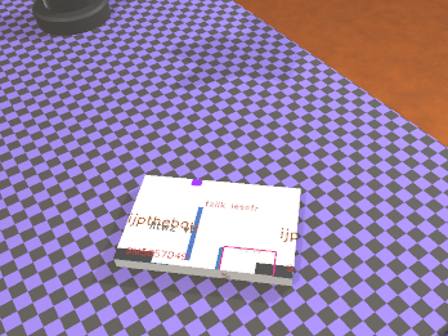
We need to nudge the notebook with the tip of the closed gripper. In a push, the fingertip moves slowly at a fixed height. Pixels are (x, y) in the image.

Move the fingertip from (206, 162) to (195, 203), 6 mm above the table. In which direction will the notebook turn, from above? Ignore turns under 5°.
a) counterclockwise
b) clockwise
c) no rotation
a
